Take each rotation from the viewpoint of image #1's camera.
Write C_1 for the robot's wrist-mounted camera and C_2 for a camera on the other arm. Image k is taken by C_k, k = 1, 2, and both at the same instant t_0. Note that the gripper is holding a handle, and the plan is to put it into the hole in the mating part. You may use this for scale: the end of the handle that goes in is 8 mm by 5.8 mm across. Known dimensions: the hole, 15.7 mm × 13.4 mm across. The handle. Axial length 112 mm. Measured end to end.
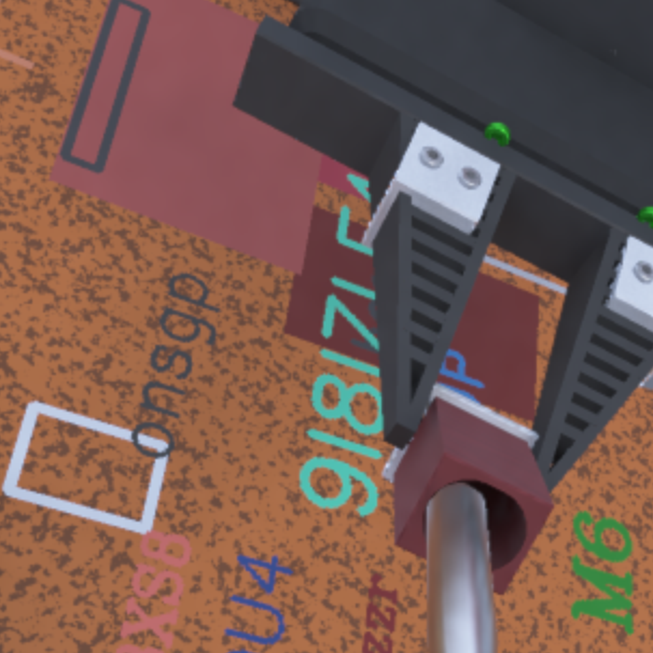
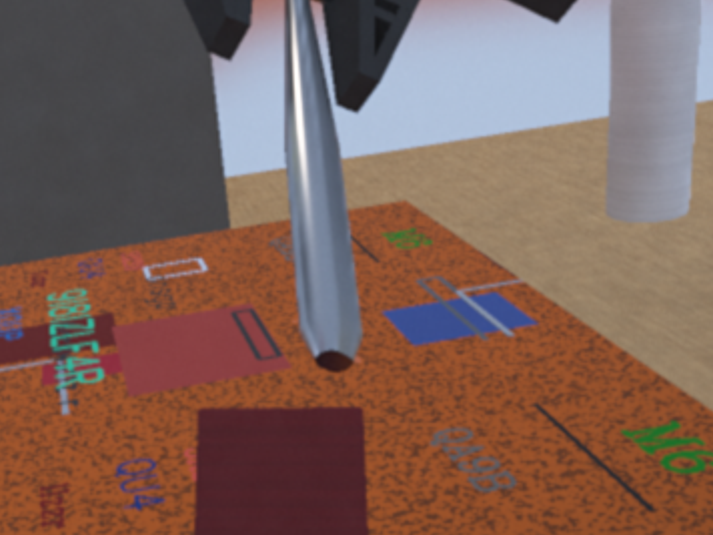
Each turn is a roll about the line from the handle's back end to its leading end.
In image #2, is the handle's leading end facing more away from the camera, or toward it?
Toward
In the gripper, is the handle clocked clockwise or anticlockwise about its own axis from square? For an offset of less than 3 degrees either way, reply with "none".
Anticlockwise
